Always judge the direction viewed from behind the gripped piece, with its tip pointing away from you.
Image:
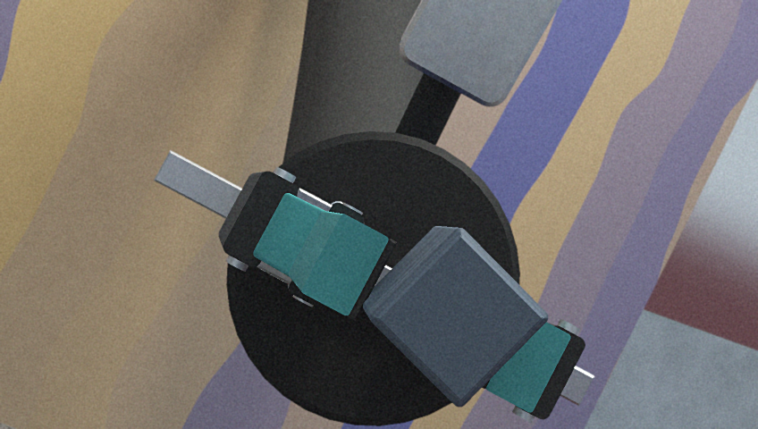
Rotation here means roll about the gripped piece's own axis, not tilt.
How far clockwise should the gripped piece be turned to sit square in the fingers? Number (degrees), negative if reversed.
16.9
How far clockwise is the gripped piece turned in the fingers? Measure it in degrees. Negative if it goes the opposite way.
-16.9
